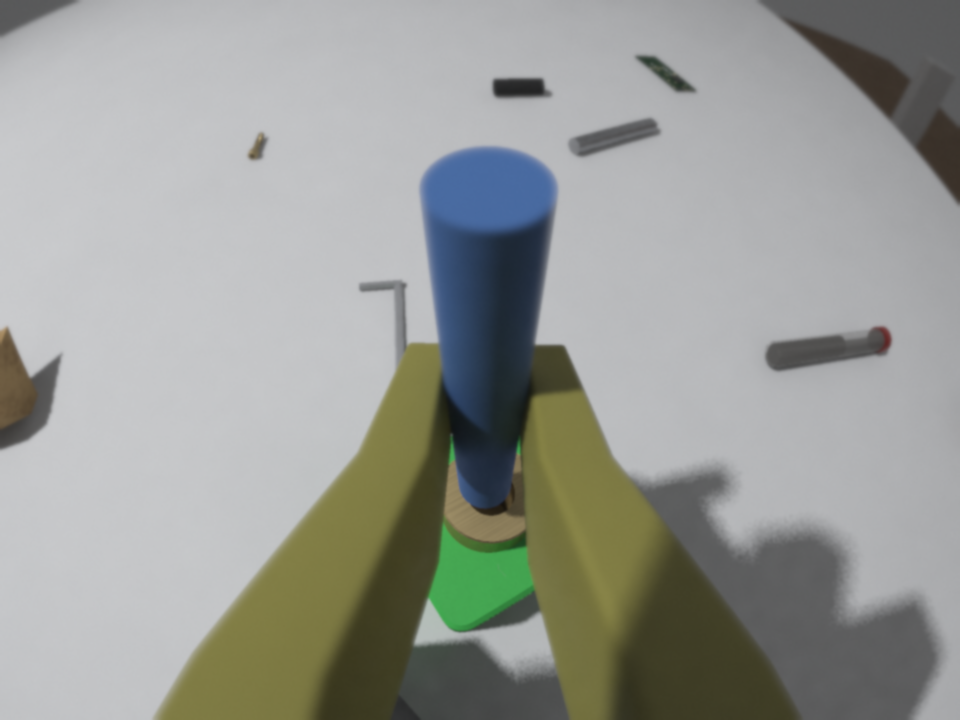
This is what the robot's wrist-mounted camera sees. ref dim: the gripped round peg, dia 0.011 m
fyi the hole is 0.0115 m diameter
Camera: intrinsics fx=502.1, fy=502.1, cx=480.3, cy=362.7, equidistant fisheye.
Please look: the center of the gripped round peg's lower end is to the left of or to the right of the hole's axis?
left
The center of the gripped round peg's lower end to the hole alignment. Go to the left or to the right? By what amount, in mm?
1.8 mm right
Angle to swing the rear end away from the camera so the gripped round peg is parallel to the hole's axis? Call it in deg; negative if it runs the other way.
+1
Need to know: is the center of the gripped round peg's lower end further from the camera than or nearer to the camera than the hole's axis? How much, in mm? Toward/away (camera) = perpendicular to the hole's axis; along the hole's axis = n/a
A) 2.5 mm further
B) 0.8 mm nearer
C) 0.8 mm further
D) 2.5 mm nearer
D
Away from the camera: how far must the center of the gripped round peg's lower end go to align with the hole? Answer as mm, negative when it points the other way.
+2.5
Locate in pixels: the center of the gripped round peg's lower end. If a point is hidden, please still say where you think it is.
(484, 483)
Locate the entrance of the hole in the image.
(491, 492)
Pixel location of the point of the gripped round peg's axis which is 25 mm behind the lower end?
(485, 437)
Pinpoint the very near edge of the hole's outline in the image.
(486, 515)
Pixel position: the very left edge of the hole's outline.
(467, 488)
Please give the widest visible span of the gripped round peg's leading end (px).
52
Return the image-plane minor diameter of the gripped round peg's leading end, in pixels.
49
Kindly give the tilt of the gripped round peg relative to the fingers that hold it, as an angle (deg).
61
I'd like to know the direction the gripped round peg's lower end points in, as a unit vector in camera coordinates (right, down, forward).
[0.00, 0.52, 0.86]
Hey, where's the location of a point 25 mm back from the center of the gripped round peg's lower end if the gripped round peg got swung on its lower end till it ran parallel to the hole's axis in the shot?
(492, 436)
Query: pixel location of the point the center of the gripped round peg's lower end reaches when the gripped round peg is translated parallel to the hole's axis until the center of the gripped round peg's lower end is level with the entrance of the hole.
(481, 501)
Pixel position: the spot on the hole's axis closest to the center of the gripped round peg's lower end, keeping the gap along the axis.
(494, 473)
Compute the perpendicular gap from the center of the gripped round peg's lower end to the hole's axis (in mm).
3.0
